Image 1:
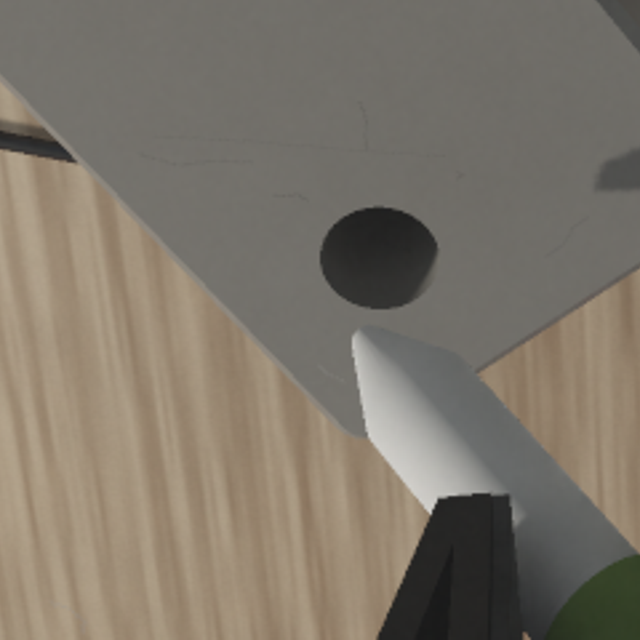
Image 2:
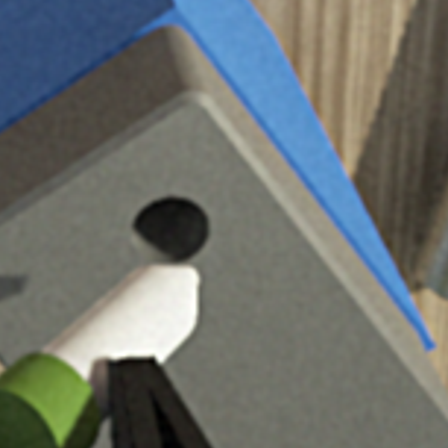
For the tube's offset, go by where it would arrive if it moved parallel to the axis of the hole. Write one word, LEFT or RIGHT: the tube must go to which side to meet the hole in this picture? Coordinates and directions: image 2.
LEFT
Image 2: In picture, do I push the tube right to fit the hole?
No
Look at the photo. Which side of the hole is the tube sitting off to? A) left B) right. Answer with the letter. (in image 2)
B
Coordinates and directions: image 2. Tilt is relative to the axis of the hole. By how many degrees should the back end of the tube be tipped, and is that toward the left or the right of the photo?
30.0°, toward the right.
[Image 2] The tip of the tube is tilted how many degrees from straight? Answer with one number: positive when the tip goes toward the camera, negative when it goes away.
-18.5°
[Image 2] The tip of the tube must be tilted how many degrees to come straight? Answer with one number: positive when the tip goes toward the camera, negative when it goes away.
+18.5°
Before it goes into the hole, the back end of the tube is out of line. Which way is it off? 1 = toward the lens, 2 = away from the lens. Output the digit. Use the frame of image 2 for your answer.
1
